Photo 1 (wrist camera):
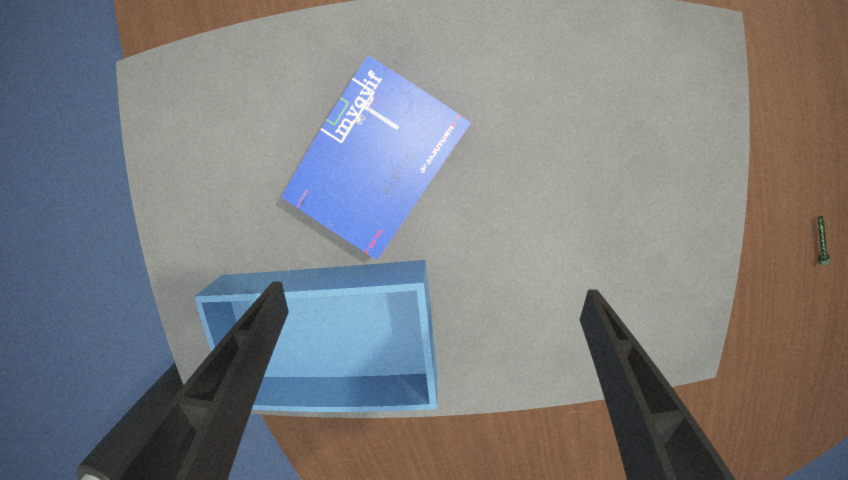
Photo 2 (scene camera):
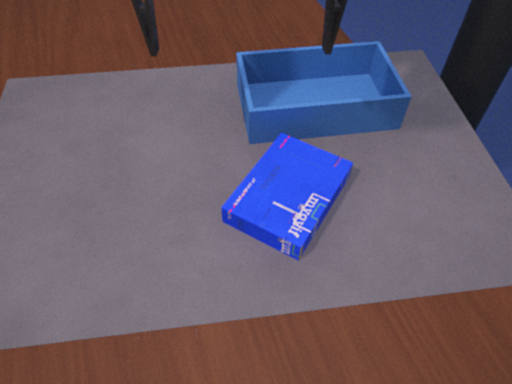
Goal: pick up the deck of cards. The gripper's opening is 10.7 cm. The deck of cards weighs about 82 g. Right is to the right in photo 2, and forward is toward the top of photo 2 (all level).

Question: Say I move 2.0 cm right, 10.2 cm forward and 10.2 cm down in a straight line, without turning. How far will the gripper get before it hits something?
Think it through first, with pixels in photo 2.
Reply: Path of the gripper's tip: (241, 51) to (265, 82)
Height above the table: 10.4 cm to 0.2 cm
After 13.2 cm, a finger hits the tray at (321, 48).
Answer: About 13.2 cm
